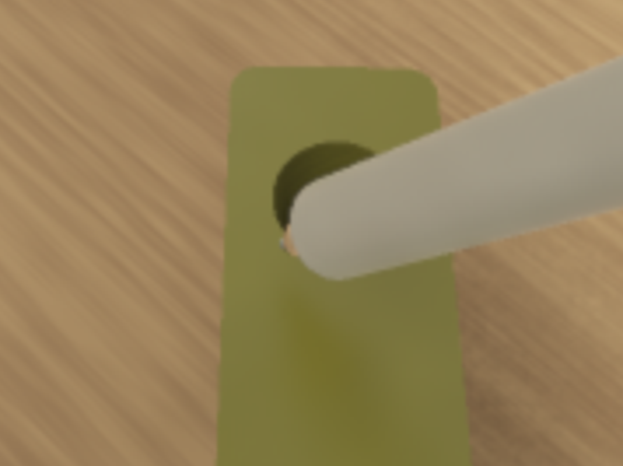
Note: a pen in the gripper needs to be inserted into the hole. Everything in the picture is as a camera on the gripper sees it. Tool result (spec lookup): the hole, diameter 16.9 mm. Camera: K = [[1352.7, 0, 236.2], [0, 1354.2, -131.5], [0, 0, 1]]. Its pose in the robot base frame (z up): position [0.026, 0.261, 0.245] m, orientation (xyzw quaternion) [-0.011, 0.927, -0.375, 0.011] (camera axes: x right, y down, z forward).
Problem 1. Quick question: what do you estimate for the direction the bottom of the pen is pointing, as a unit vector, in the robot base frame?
[0.39, -0.31, -0.86]

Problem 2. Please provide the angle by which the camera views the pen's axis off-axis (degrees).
25

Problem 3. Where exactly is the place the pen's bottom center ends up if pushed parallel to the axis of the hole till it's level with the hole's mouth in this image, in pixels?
(283, 265)

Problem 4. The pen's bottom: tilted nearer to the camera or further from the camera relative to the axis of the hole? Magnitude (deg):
19° further

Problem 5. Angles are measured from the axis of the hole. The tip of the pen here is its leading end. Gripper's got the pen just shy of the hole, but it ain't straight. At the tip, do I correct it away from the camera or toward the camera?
Toward

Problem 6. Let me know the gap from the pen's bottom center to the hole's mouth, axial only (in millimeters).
5

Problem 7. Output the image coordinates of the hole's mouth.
(338, 198)

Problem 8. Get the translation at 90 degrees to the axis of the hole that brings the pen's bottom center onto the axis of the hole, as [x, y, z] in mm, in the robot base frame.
[-7.0, -9.2, 0.0]

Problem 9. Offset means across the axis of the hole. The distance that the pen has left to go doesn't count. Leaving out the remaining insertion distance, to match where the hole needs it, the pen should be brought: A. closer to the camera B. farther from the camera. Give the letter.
B

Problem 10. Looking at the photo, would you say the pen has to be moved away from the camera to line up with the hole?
Yes

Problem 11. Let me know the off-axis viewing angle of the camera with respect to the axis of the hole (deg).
30

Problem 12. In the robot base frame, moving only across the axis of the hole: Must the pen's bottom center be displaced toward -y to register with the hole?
yes

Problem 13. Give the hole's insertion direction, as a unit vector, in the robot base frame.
[0.00, 0.00, -1.00]

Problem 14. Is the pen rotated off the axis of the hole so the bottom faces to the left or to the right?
left

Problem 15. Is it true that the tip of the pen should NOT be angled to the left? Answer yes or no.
yes

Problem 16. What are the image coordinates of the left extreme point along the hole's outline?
(272, 194)

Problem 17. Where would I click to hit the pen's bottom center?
(284, 245)
